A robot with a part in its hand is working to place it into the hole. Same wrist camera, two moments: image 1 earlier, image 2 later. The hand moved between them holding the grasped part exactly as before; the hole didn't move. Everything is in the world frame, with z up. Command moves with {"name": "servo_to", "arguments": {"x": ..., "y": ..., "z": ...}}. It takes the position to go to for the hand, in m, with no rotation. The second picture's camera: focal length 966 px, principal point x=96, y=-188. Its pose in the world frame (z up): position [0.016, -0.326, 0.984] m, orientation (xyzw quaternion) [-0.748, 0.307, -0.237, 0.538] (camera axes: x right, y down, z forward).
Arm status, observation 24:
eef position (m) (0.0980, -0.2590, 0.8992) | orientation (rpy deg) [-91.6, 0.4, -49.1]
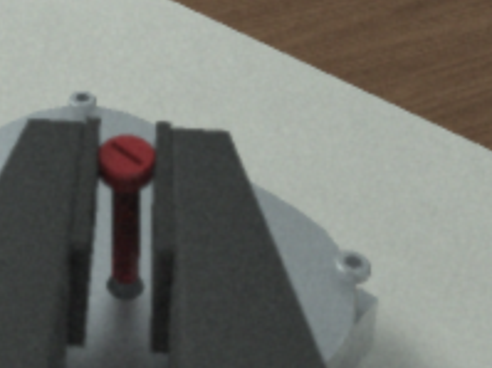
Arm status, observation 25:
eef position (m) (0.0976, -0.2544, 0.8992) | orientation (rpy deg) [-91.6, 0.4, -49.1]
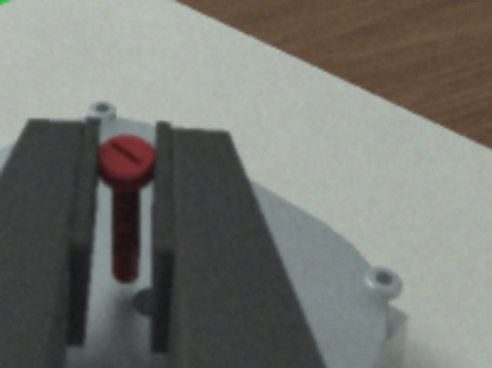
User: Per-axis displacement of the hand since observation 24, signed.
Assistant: (-0.0004, 0.0046, 0.0000)
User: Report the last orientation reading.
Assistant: [-91.6, 0.4, -49.1]
